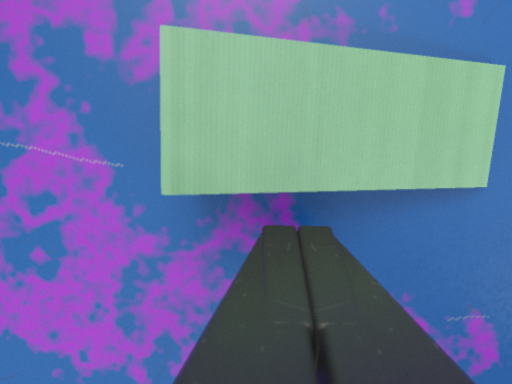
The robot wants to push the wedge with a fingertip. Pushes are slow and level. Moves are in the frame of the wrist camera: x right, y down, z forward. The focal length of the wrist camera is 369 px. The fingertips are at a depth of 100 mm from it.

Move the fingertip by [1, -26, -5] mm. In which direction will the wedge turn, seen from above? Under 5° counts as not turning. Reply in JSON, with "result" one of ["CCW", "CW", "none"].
{"result": "none"}

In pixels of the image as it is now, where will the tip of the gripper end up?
[300, 150]

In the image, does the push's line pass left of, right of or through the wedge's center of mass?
Through it
